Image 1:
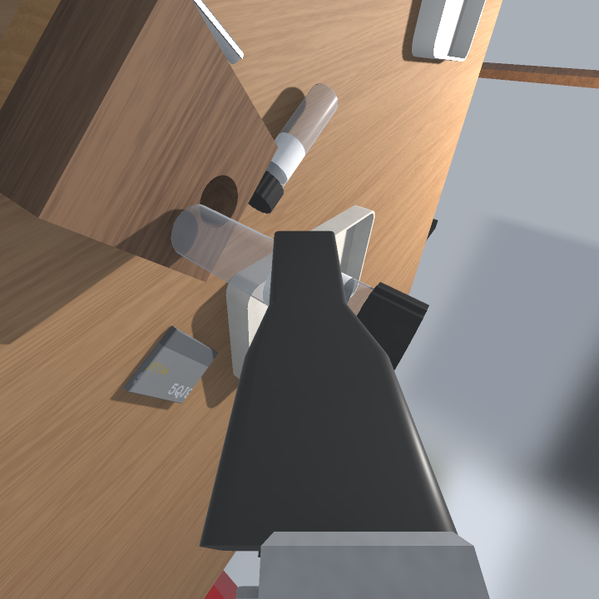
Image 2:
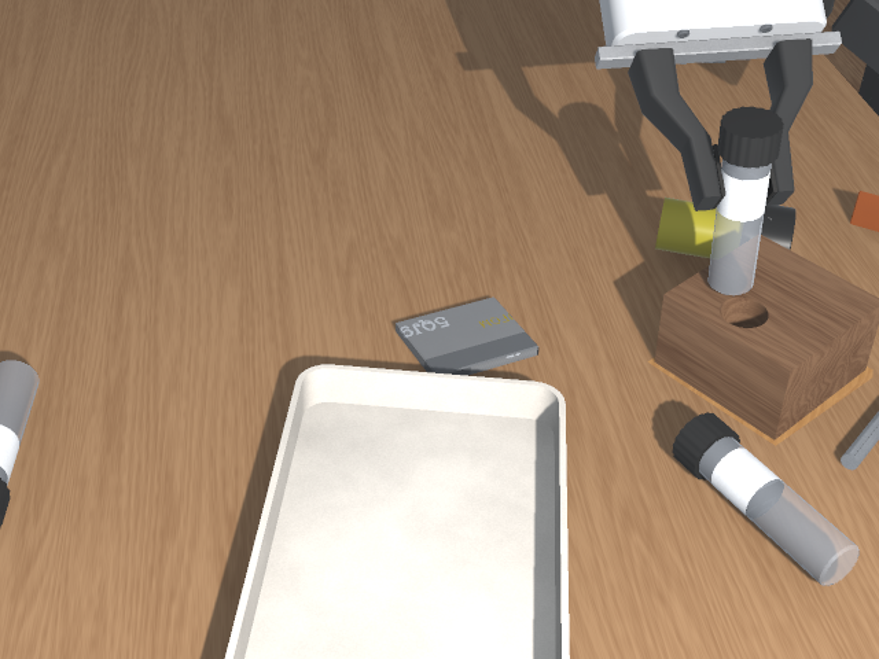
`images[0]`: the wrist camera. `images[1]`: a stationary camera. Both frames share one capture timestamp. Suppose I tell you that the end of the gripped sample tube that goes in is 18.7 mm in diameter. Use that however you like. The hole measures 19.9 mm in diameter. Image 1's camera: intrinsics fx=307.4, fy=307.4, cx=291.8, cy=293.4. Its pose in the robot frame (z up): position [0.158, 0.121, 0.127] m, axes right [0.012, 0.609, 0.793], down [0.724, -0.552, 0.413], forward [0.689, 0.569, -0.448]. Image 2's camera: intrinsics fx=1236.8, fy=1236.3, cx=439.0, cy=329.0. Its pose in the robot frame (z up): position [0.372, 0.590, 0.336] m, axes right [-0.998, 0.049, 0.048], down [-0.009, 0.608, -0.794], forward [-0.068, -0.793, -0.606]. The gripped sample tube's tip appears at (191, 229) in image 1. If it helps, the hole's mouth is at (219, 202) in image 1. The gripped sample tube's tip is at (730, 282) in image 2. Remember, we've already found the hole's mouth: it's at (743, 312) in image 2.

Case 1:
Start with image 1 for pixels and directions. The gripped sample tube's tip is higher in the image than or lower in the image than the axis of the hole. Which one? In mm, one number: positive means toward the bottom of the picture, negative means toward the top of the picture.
13.1
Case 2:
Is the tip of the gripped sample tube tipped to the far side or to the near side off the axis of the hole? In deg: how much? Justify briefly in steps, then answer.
If it were straight, the gripped sample tube would be seen about 47° from end-on
It's seen about 49° from end-on
Its tail end leans 49 - 47 = 2° to the far side, so its tip points to the near side
Answer: 2° to the near side
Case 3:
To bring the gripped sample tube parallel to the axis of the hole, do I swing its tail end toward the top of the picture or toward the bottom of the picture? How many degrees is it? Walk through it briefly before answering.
Tip at (191, 229)
50 mm back along its center line: (314, 295)
If it were straight, that would be at (314, 291)
The difference has a component of 4.2 px toward the bottom of the picture
At about 3.5 px/mm, that's 4.2 / 3.5 = 1.2 mm
Its tail end leans asin(1.2 / 50) = 1° that way, so its tip points toward the top of the picture
Answer: 1° up
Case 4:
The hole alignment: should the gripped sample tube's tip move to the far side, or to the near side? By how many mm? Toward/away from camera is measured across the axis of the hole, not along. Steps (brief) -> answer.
Image 1: tip at (191, 229), hole at (219, 202)
Image 2: tip at (730, 282), hole at (743, 312)
Let g be the gap along the axis, d the offset away from image 1's camera, and s the offset downward in image 1
s ≈ 13.1 mm
In image 1 it looks -5.6 mm out along the axis: 0.76 g + 0.65 d - 0.05 s = -5.6
In image 2 it looks 11.3 mm out along the axis: 0.78 g - 0.57 d + 0.25 s = 11.3
Solving: g = 2.6 mm, d = -10.6 mm
Answer: 10.6 mm to the far side
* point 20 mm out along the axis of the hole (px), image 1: (261, 220)
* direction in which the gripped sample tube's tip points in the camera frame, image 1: [-0.82, -0.45, 0.35]
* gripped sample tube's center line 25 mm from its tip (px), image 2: (736, 234)
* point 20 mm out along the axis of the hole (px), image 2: (751, 274)
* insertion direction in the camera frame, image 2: [0.01, 0.76, 0.65]
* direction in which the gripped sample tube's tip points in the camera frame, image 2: [0.05, 0.76, 0.65]
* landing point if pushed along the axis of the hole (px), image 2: (729, 287)
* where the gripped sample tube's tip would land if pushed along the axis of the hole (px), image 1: (186, 227)
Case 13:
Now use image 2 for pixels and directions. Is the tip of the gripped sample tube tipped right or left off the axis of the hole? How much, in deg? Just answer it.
2° right
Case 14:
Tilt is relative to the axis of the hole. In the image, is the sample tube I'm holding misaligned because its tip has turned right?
Yes
